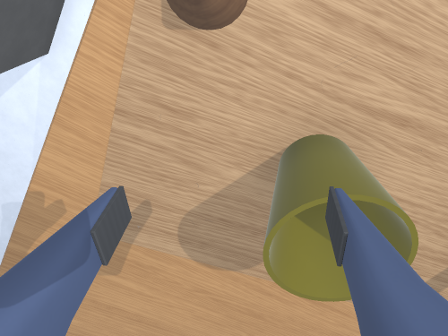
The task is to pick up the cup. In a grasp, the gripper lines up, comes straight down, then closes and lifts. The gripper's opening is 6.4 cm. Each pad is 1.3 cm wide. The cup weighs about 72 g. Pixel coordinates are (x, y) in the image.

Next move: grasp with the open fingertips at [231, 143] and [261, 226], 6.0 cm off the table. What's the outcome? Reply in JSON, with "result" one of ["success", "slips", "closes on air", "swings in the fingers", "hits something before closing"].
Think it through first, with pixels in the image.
Way in: a finger hits the cup at [264, 260].
Answer: {"result": "hits something before closing"}
